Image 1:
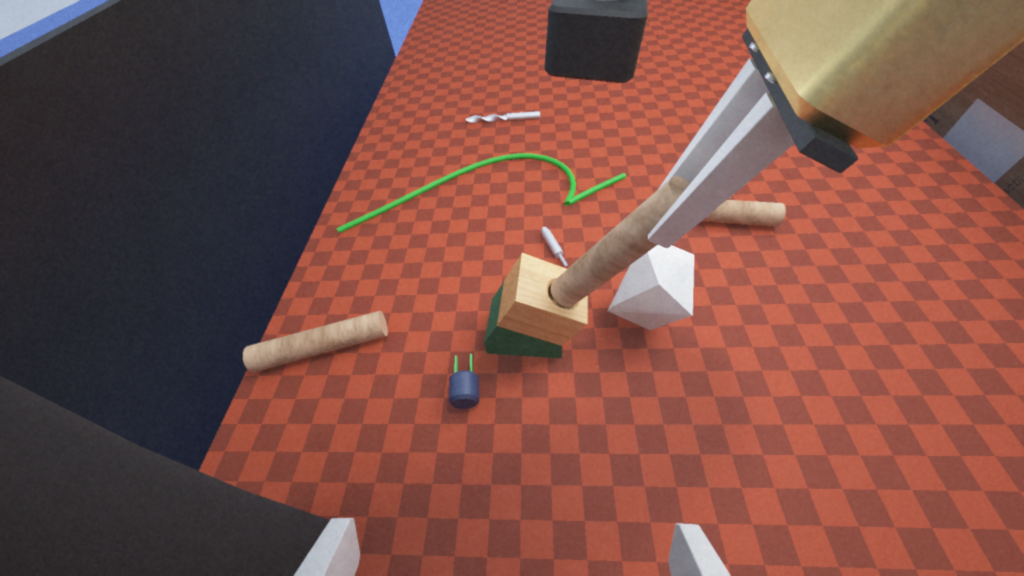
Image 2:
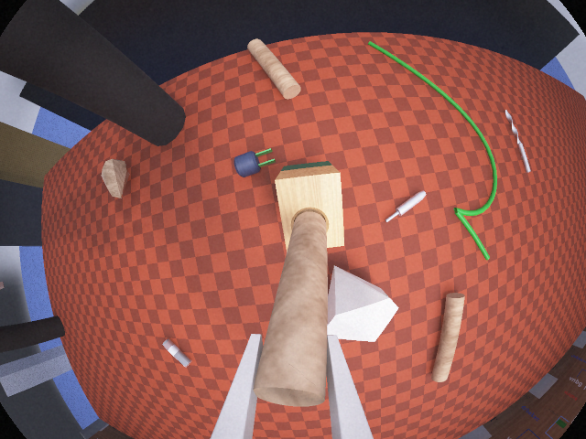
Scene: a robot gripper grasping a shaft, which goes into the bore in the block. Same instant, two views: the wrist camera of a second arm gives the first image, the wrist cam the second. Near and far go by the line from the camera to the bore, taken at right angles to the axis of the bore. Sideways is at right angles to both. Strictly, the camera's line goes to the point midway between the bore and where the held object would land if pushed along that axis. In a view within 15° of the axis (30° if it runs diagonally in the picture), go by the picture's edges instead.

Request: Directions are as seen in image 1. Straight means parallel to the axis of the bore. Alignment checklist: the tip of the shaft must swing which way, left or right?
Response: right

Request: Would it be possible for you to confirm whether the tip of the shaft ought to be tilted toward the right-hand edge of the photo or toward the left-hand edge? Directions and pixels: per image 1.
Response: It ought to be tilted toward the right-hand edge.
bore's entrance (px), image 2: x=309, y=225
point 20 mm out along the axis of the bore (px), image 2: x=310, y=237
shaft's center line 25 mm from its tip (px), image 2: x=307, y=245
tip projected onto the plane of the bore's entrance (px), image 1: x=563, y=293

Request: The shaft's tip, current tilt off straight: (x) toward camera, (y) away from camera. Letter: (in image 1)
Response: y
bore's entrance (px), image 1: x=563, y=293
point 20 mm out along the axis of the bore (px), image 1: x=576, y=278
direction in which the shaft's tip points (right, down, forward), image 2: [0.12, -0.45, 0.88]
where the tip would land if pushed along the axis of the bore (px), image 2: x=309, y=225
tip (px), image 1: x=564, y=292
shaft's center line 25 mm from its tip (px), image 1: x=583, y=277
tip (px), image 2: x=309, y=226
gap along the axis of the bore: 1 mm

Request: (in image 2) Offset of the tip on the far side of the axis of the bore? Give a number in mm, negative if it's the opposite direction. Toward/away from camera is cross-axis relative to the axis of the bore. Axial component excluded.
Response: 0

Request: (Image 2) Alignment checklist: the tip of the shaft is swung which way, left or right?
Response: right
